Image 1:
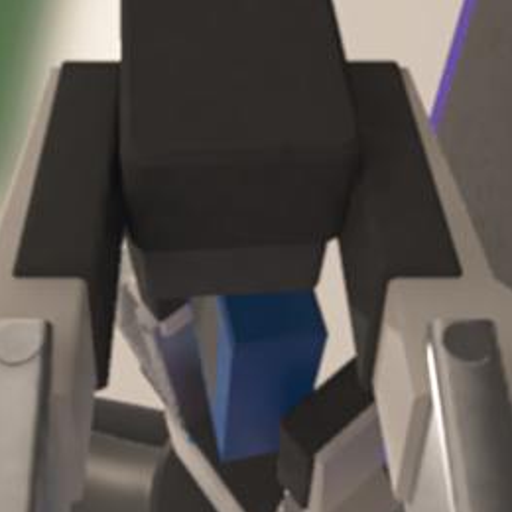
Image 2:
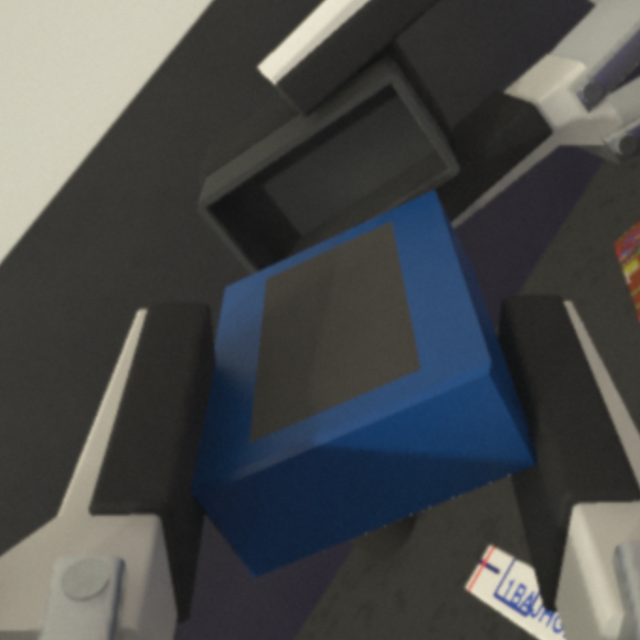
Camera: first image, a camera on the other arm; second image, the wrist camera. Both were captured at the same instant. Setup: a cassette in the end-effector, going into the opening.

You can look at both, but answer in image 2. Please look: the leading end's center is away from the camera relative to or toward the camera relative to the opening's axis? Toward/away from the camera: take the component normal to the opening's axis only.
Away
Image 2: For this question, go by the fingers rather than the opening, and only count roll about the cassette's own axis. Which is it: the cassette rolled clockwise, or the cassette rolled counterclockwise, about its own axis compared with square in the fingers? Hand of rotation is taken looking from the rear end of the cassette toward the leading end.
Counterclockwise
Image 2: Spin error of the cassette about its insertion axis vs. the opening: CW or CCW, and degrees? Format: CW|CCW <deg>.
CW 7.9
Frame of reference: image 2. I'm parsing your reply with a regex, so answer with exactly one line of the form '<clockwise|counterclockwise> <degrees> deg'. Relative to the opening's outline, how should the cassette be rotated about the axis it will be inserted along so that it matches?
counterclockwise 7.9 deg
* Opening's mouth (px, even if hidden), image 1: [219, 151]
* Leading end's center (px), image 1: [251, 235]
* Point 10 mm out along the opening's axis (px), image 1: [217, 187]
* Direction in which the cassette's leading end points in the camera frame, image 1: [0.02, -0.69, -0.72]
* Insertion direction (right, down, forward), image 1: [0.02, -0.69, -0.72]
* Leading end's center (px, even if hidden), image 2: [349, 275]
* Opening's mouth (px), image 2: [327, 189]
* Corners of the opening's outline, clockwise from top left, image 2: [207, 208], [392, 85], [448, 169], [269, 282]
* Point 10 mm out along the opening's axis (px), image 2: [328, 208]
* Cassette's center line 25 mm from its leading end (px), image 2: [355, 352]
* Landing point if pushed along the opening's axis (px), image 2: [344, 214]
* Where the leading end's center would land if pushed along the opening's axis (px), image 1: [260, 147]
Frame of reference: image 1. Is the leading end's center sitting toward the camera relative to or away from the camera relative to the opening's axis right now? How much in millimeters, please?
1.5 mm away
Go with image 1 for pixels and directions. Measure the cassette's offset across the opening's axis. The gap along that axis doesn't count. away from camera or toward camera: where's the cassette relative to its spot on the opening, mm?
away from camera, 1.5 mm
